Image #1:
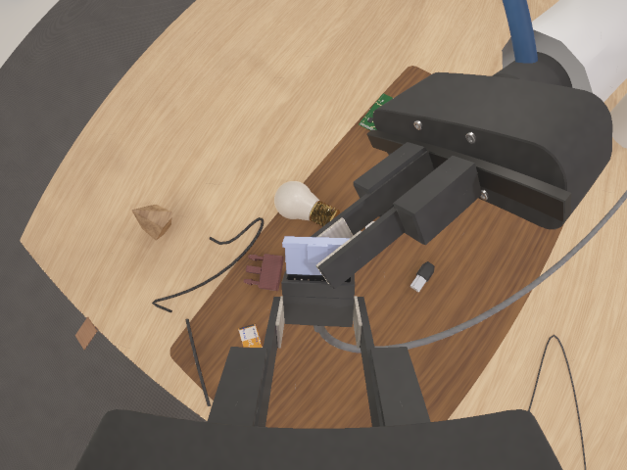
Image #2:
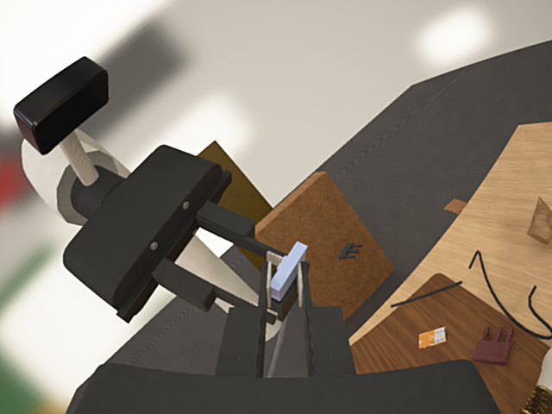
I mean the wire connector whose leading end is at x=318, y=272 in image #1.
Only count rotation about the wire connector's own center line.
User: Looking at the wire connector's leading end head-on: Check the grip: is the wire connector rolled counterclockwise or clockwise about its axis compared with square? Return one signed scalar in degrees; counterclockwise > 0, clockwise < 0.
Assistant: 30.4
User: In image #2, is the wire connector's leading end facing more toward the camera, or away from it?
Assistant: away
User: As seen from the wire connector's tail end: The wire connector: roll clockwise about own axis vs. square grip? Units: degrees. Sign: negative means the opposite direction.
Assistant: 30.4
